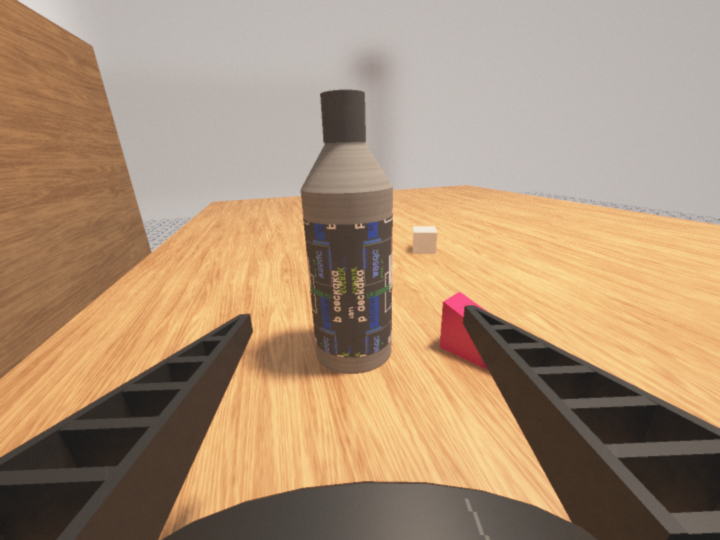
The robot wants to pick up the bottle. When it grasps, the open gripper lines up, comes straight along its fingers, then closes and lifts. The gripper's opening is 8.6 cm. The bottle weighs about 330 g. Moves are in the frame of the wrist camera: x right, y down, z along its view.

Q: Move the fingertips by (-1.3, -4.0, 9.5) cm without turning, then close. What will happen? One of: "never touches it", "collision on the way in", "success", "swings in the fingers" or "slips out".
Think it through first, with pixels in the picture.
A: Open fingertips: (280, 243) and (400, 239)
Their height above the table: 9.5 cm
Way in: clear.
The fingers overlap it by 2.6 cm from their tips.
Width at the pads: 6.1 cm
Once gripped, the pads press on it about 15° from head-on.
Weight: about 330 g
Center of mass: (350, 262)
The pads can hold that.
Answer: success

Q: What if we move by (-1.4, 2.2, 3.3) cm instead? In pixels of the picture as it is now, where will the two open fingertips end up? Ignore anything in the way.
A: (247, 355) and (415, 348)

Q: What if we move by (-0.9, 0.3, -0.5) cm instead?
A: (223, 332) and (444, 323)
